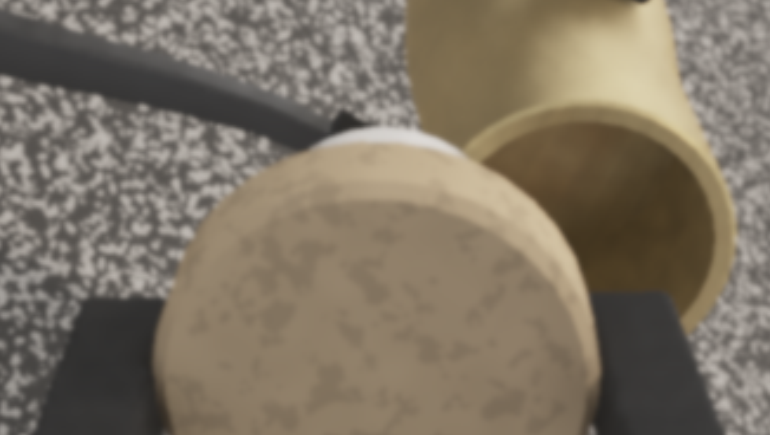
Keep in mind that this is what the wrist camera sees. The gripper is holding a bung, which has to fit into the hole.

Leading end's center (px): [383, 242]
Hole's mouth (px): [579, 246]
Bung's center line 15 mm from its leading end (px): [378, 330]
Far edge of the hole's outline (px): [584, 362]
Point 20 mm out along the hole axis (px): [605, 369]
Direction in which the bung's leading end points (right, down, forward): [0.03, -0.38, 0.92]
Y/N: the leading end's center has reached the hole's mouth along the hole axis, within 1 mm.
Yes
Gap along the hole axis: 0 mm
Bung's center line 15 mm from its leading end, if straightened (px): [378, 330]
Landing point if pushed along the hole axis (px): [383, 241]
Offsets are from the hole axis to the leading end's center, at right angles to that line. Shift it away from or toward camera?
Away
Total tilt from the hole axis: 0.0°
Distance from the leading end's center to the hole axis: 17 mm
